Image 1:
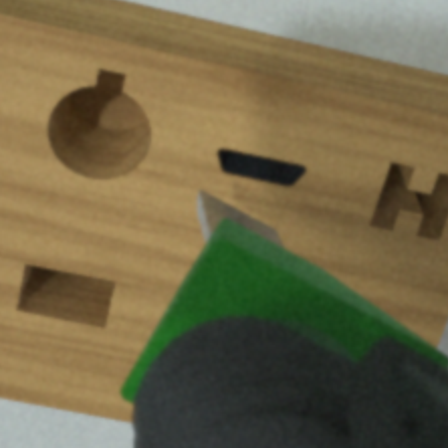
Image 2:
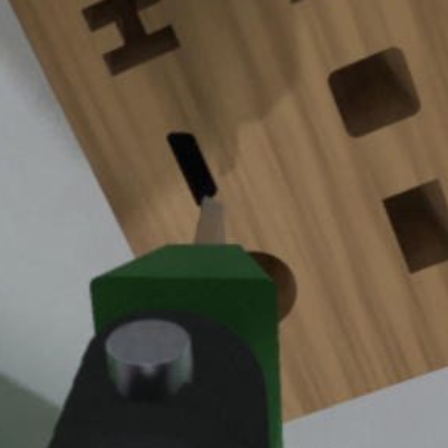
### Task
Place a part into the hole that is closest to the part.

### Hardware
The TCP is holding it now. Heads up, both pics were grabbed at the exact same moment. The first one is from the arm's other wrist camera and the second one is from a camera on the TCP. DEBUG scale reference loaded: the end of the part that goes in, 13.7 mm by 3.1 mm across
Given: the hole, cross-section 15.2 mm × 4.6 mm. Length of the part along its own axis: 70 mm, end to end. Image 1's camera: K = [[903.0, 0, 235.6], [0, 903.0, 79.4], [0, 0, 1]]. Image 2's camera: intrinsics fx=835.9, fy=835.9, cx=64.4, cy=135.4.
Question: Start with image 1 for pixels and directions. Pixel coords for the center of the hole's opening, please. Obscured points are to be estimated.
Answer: (260, 168)
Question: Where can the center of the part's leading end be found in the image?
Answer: (233, 217)
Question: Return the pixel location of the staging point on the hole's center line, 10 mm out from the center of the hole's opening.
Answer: (261, 198)
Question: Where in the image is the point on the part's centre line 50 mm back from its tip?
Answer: (305, 421)
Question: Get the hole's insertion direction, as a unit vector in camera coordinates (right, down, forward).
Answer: [0.00, -0.37, 0.93]
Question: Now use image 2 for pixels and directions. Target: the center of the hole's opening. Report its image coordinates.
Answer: (193, 167)
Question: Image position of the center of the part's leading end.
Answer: (216, 235)
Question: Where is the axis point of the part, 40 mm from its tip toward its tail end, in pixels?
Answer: (191, 384)
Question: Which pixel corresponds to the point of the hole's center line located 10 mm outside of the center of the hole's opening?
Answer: (199, 189)
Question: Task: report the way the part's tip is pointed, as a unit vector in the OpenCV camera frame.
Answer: [0.24, -0.30, 0.92]
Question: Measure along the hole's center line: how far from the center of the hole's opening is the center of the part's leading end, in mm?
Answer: 18.0 mm
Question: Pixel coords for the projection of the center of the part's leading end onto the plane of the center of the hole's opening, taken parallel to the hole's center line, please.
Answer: (203, 190)
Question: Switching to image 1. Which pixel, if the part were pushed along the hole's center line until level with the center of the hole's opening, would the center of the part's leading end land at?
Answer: (233, 161)
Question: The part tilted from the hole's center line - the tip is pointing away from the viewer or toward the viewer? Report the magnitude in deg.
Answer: Away, 7.7°
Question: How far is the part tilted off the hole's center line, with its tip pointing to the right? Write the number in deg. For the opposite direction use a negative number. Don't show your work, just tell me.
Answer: -8.0
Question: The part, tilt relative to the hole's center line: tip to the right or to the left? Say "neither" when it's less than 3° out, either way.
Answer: Left
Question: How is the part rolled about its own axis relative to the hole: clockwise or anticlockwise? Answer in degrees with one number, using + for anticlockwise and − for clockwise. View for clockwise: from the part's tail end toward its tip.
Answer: -18.7
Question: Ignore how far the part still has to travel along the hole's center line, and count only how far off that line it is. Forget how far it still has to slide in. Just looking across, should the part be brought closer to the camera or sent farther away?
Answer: farther away
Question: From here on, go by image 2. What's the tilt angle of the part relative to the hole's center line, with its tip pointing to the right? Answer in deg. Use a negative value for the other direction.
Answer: 10.2
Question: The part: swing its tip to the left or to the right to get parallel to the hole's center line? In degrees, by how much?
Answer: Left, 10.2°
